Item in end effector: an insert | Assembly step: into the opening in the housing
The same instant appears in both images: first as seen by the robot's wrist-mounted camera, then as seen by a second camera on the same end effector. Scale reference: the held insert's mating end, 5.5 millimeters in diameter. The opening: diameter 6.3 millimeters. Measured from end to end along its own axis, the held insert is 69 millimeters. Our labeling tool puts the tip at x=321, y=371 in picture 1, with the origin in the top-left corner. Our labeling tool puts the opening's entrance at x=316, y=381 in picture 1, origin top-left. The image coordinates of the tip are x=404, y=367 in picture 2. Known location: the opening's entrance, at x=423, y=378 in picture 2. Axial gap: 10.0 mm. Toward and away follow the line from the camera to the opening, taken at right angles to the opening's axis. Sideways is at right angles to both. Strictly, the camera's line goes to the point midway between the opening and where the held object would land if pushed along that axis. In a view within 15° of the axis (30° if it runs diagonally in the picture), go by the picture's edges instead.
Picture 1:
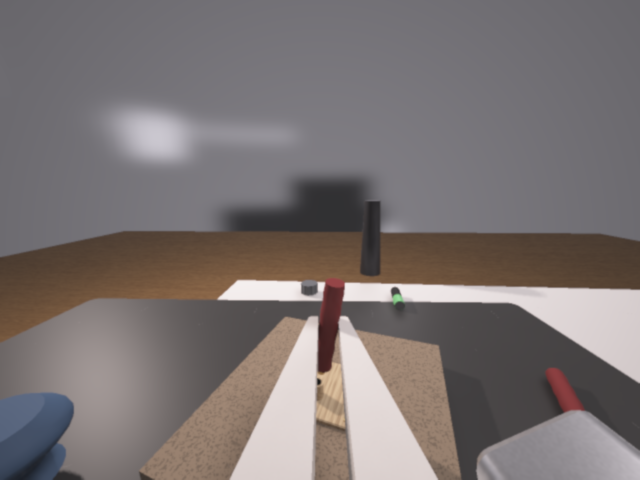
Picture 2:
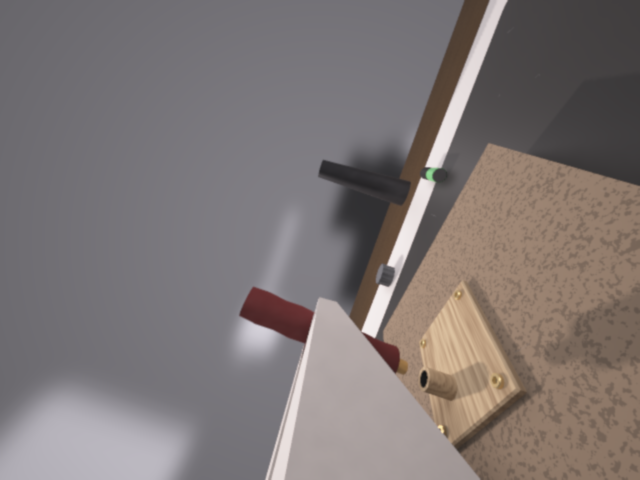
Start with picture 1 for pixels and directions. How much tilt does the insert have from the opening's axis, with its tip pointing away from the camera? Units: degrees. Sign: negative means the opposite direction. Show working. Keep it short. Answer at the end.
If it were straight, the insert would be seen about 49° from end-on
It's seen about 45° from end-on
Its rear end leans 49 - 45 = 4° towards the camera, so its tip points away from the camera
So: 4
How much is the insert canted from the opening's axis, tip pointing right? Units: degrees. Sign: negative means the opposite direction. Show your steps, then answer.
Tip at x=321, y=371
50 mm back along its center line: x=331, y=309
If it were straight, that would be at x=320, y=305
The difference has a component of 10.3 px right
At about 1.56 px/mm, that's 10.3 / 1.56 = 6.6 mm
Its rear end leans asin(6.6 / 50) = 8° that way, so its tip points left
So: -8
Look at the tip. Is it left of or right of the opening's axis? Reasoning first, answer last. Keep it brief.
Tip at x=321, y=371, opening at x=316, y=381
Gap along the axis ≈ 10.0 mm
Pushed straight in, it lands at x=321, y=384
Its miss has a component of 4.5 px right
Scale that way ≈ 1.42 px/mm
Offset = 4.5 / 1.42 = 3.2 mm
So: right
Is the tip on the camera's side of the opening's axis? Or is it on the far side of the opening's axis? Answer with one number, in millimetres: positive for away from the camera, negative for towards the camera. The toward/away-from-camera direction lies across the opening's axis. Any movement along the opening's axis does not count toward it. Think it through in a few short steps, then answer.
Picture 1: tip at x=321, y=371, opening at x=316, y=381
Picture 2: tip at x=404, y=367, opening at x=423, y=378
Let g be the gap along the axis, d the offset away from picture 1's camera, and s the offset to the right in picture 1
s ≈ 3.2 mm
In picture 1 it looks 5.8 mm out along the axis: 0.74 g + 0.68 d - 0.01 s = 5.8
In picture 2 it looks -1.6 mm across the axis (down is positive): -0.51 d - 0.86 s = -1.6
Solving: g = 10.0 mm, d = -2.3 mm
So: -2.3
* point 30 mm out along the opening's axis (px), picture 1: x=316, y=344
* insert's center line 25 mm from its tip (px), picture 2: x=349, y=344
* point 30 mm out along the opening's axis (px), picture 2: x=354, y=355
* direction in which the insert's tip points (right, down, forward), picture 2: [0.91, 0.41, 0.06]
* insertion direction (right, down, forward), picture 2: [0.95, 0.30, -0.05]
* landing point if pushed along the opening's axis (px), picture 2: x=428, y=375
